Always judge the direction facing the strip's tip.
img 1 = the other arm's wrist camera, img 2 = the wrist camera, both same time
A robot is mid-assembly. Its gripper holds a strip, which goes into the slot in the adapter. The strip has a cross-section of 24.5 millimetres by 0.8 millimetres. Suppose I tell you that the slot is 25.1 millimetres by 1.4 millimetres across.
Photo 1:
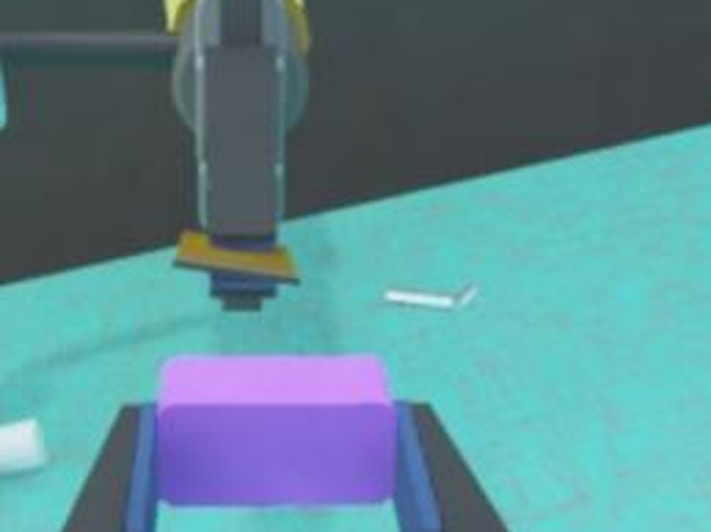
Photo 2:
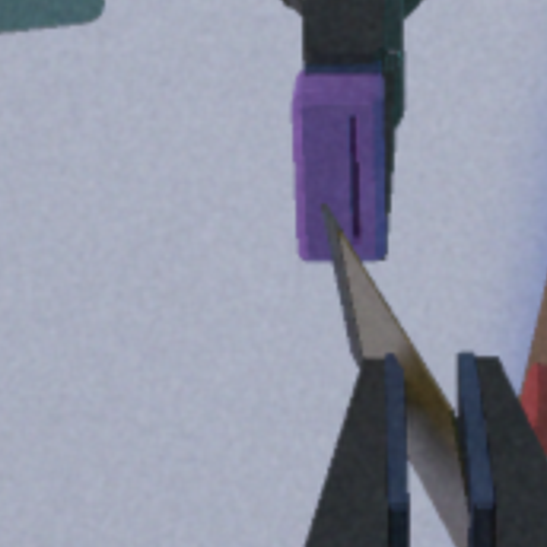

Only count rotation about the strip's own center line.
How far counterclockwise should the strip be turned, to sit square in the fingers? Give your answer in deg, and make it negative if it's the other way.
8.9
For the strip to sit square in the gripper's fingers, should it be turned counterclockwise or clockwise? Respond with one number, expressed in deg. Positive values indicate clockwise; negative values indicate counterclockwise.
-8.9
